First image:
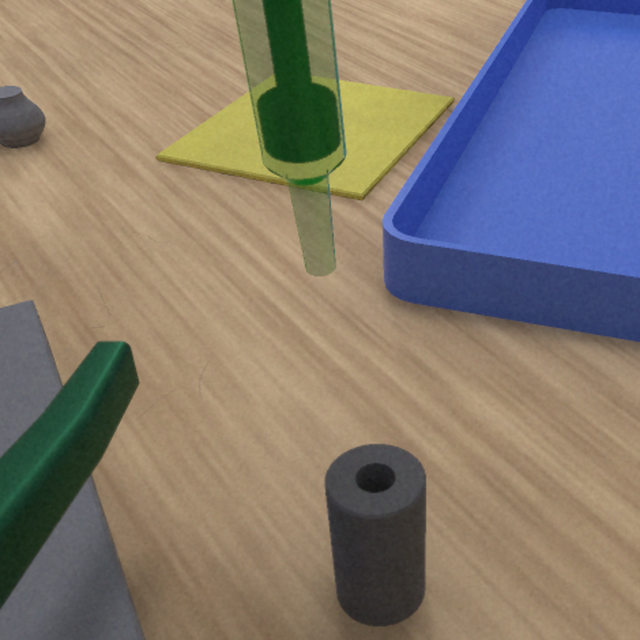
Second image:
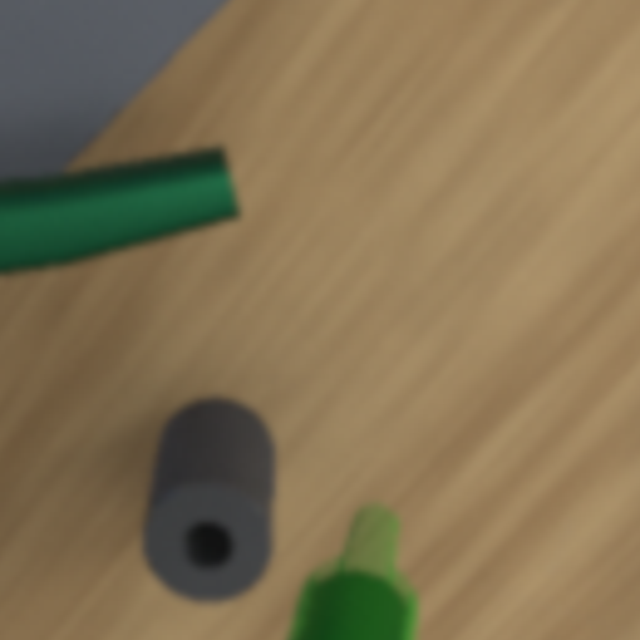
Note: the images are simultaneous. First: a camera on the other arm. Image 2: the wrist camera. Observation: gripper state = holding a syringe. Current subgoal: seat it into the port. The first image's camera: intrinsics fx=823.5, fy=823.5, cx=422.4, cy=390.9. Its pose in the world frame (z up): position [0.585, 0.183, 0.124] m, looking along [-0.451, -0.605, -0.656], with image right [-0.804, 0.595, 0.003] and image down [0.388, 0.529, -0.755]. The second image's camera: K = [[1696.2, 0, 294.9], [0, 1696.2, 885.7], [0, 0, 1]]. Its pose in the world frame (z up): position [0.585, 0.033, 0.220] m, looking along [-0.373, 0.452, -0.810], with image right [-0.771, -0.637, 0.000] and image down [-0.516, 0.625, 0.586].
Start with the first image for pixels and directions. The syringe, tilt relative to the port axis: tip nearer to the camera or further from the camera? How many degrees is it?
further, 7 deg
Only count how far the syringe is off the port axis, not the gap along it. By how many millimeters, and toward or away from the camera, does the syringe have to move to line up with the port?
23 mm toward the camera.
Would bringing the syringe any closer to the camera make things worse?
No
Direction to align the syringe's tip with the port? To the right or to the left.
right
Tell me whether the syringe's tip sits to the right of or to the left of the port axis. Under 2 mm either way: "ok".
left
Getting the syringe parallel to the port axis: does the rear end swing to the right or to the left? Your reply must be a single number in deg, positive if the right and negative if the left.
2
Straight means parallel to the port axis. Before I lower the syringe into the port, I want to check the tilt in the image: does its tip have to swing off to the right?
No
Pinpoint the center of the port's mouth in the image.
(375, 477)
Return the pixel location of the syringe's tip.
(320, 266)
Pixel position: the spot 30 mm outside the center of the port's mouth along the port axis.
(367, 323)
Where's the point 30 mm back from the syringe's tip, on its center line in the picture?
(294, 86)
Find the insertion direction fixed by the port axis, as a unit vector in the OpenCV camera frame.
[0.00, 0.75, 0.66]
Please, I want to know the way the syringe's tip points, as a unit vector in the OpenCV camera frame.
[0.02, 0.67, 0.74]
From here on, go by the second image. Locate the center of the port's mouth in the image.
(207, 545)
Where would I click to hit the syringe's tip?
(375, 524)
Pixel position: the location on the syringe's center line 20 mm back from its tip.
(357, 611)
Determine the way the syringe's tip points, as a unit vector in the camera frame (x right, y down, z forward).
[0.12, -0.59, 0.80]
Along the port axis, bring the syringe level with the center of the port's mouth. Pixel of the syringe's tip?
(367, 436)
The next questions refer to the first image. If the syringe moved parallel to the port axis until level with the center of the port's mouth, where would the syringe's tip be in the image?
(331, 386)
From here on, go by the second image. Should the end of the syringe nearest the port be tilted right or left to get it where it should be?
left
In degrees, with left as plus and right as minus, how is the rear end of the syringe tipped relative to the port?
+7°
